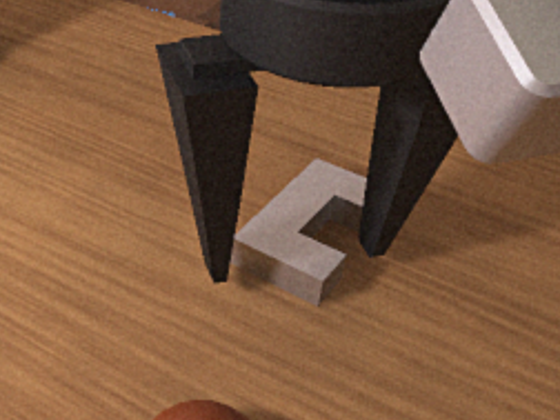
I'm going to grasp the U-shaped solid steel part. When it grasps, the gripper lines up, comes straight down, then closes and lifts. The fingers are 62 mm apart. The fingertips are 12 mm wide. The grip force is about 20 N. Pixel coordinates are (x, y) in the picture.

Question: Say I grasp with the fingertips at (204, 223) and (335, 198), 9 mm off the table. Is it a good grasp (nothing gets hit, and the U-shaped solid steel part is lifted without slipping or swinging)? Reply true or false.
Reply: false
